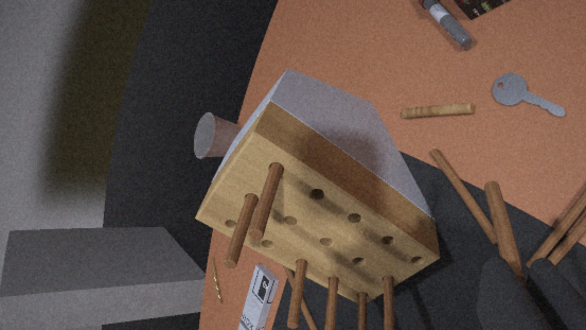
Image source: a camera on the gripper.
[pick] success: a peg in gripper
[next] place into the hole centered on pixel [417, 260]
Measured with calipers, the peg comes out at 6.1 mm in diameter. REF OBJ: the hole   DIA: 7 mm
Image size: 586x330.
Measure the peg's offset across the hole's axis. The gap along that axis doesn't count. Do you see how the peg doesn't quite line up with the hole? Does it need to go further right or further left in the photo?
It needs to go further left.
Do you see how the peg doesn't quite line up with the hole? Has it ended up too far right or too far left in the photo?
It's ended up too far right.
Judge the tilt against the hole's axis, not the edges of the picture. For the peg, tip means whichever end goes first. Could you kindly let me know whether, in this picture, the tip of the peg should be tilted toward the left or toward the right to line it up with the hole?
The tip should be tilted toward the left.
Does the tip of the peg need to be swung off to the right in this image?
No.
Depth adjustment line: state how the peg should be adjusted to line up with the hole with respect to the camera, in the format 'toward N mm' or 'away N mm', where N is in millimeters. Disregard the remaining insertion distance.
away 71.3 mm
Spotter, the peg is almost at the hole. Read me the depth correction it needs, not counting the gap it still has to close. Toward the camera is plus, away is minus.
-71.3 mm
